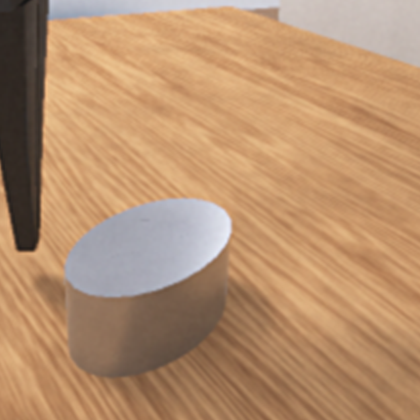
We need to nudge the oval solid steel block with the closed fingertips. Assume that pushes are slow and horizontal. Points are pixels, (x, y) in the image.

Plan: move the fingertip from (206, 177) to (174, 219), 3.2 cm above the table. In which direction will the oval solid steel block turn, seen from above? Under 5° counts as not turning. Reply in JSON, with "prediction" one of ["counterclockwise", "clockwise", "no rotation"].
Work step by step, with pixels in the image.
In the image, it goes mostly down.
The center of mass is at (151, 279). Projected to the push's height, it's at (151, 252).
The push's line passes through the center of mass.
Pushing down, through the center of mass, slides it with almost no turn.
Answer: {"prediction": "no rotation"}
